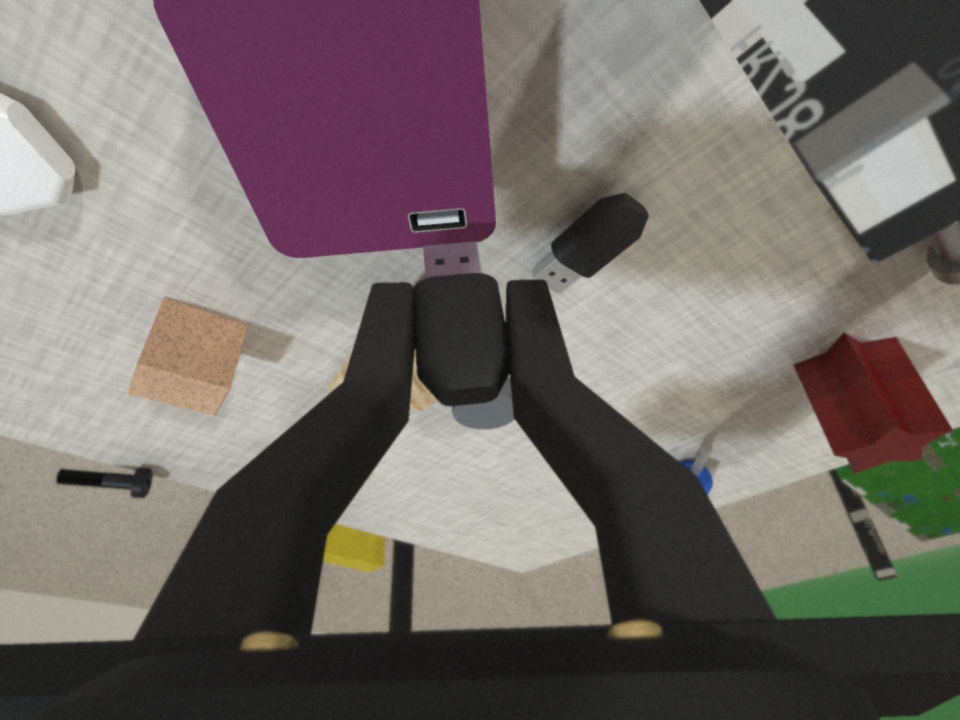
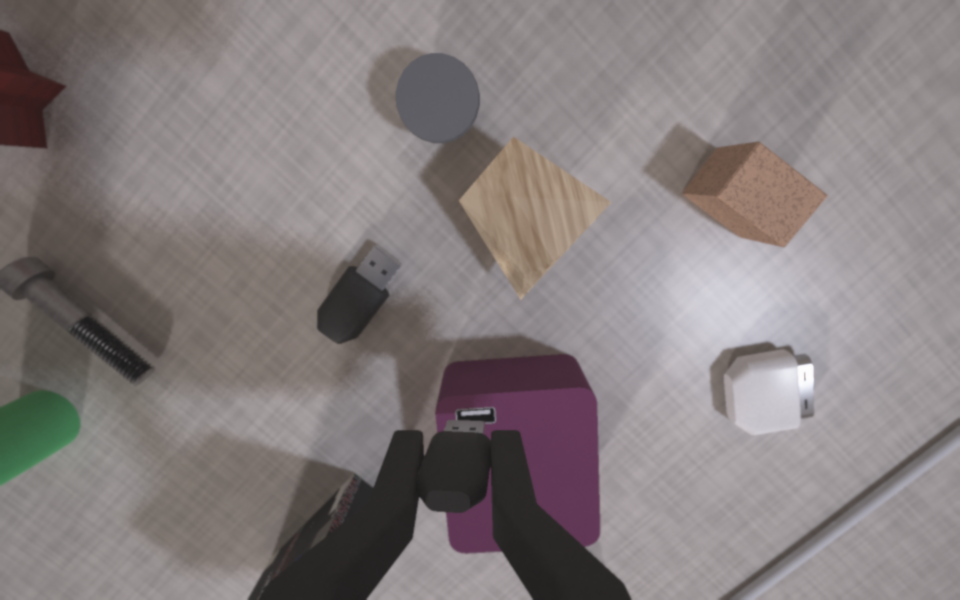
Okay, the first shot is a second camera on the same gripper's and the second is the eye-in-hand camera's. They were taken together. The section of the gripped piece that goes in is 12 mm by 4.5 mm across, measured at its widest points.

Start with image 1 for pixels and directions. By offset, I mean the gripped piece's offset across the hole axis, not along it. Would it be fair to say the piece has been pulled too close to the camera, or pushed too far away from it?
pushed
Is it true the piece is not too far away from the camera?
No
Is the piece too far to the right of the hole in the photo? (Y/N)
Y
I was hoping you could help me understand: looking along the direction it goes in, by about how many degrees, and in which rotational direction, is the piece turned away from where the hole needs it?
5° clockwise
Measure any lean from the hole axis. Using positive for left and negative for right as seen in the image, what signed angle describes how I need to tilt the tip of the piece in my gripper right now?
-5°
